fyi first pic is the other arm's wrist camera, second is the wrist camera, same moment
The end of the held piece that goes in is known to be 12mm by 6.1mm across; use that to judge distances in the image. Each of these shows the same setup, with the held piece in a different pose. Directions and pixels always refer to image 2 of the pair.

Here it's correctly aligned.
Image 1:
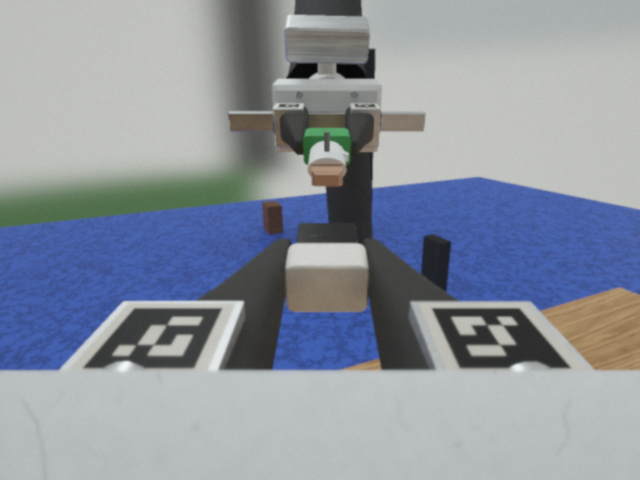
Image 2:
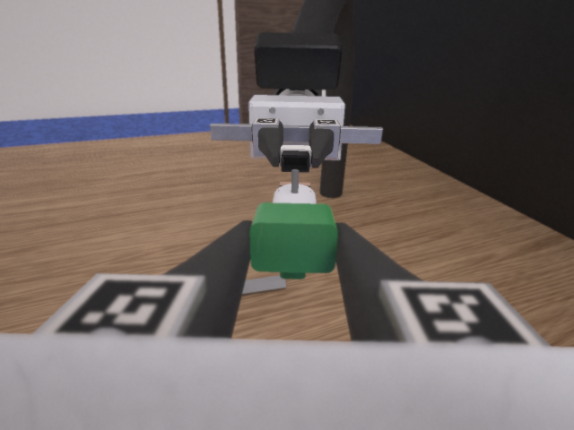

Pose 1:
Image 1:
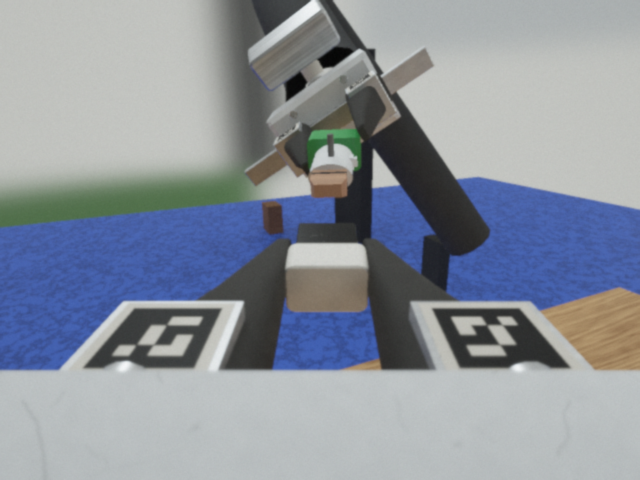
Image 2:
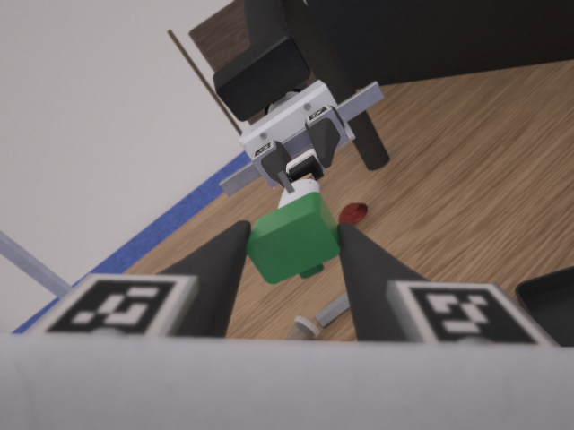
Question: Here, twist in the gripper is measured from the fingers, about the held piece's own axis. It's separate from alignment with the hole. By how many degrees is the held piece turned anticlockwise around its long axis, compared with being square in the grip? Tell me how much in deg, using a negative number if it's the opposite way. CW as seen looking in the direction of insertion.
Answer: 31

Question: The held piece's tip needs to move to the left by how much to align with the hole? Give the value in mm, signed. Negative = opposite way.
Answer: -2.4

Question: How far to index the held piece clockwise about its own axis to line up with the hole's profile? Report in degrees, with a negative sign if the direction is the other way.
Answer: -3

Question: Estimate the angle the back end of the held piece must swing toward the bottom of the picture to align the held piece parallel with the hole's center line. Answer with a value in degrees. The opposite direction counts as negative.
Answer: -2

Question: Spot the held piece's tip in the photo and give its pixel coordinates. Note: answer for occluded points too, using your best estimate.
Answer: [301, 183]

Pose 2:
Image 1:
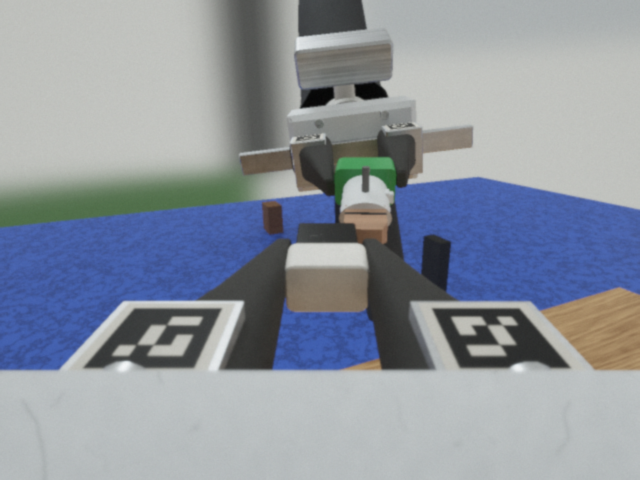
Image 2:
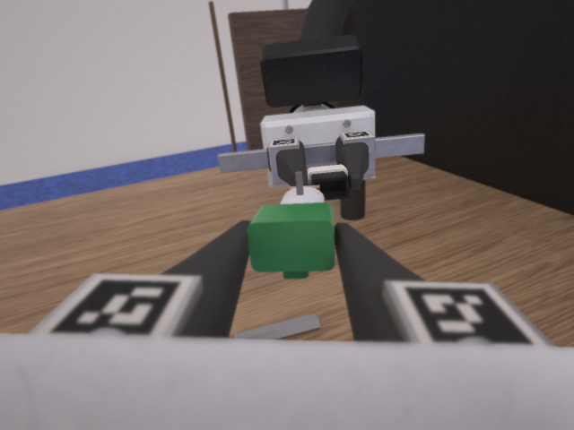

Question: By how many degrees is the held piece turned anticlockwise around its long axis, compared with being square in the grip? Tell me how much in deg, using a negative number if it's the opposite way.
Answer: 5

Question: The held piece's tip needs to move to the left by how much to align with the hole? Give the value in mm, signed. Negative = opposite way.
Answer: -10.5

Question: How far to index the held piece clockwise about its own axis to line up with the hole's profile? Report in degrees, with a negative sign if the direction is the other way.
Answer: -2

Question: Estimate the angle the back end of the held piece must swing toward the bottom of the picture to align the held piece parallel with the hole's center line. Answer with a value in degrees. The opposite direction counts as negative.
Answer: -2

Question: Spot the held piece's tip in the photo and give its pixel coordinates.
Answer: [305, 191]

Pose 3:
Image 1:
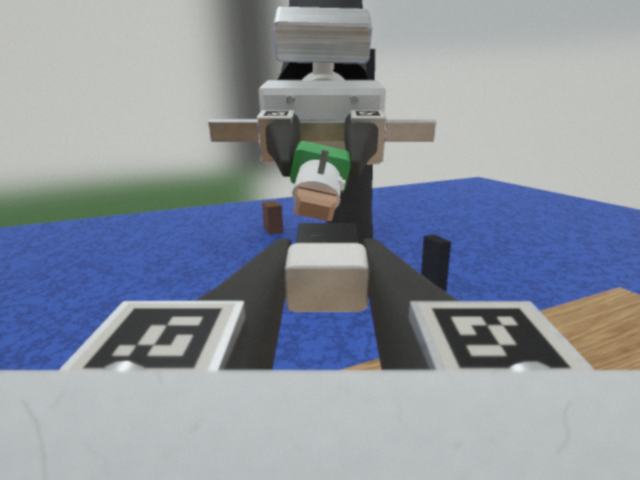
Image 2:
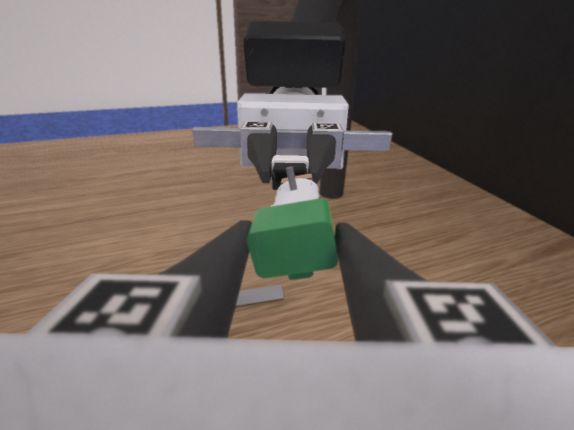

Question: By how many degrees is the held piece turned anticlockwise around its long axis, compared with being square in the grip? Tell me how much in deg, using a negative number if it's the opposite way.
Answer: 12

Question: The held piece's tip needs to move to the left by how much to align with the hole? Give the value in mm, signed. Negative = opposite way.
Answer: 3.7

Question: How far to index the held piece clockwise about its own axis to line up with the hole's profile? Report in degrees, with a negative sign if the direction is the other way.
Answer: 12

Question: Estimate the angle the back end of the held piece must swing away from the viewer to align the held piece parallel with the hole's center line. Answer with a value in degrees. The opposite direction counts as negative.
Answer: -3

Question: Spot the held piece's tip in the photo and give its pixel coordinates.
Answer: [298, 181]

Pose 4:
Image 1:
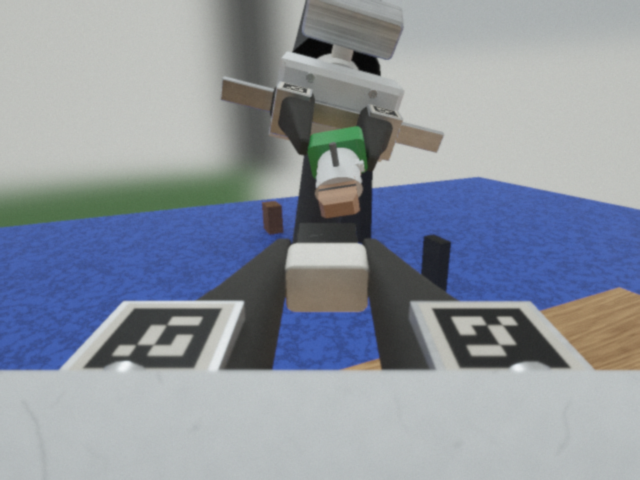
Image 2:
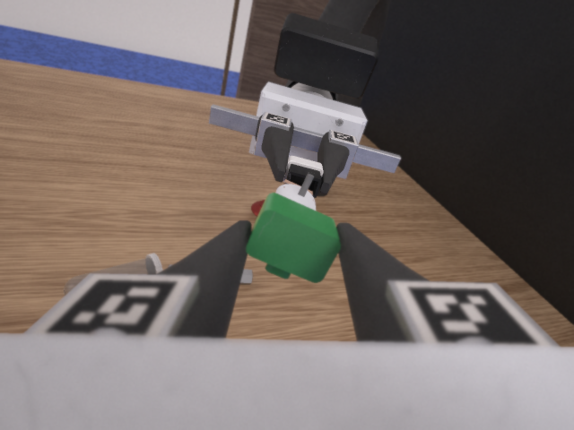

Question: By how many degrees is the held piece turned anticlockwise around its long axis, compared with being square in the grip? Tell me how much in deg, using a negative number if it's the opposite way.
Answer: -24

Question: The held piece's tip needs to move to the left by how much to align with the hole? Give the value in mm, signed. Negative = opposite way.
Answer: -3.1

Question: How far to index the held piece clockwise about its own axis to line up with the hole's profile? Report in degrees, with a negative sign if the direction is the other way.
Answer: -10

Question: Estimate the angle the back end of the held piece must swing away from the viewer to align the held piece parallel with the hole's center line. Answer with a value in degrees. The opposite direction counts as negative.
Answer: 4

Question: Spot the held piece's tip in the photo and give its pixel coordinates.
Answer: [295, 190]
